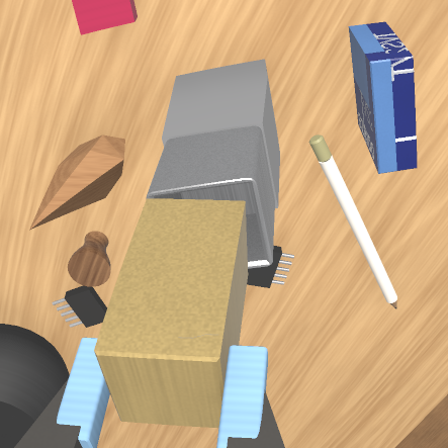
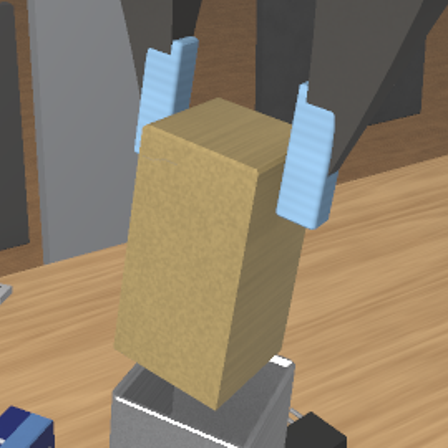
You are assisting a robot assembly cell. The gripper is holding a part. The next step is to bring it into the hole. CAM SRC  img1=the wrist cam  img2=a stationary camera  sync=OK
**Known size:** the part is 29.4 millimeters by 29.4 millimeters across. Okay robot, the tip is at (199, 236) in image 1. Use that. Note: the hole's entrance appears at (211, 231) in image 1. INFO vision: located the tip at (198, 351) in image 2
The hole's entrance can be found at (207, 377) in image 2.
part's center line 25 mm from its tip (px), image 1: (185, 294)
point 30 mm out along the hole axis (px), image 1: (200, 292)
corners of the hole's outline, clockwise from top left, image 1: (152, 198), (249, 184), (266, 261), (178, 272)
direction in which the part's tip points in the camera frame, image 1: [-0.02, -0.73, 0.68]
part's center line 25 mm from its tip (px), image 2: (213, 261)
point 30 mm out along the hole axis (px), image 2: (216, 275)
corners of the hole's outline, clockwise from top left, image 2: (179, 323), (286, 363), (240, 441), (121, 392)
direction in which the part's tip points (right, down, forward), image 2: [-0.14, 0.95, 0.29]
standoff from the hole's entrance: 13.3 mm
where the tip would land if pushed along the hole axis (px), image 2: (194, 396)
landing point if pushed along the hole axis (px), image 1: (204, 211)
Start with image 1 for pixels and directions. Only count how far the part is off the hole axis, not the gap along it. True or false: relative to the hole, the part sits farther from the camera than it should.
False
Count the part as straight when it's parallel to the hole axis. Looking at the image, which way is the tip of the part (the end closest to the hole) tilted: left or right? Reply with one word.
right
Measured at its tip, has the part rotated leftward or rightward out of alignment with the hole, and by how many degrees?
Rightward, 2°
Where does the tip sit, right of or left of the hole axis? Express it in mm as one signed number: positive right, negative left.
-3.3
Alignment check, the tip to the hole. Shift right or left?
right
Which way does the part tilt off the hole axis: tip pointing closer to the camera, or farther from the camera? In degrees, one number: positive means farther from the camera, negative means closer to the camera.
-3
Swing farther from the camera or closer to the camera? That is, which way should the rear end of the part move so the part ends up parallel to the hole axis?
closer
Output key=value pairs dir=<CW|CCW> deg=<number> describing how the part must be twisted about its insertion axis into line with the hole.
dir=CCW deg=10
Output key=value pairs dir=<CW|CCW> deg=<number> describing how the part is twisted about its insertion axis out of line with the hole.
dir=CW deg=10
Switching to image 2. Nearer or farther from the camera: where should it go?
farther
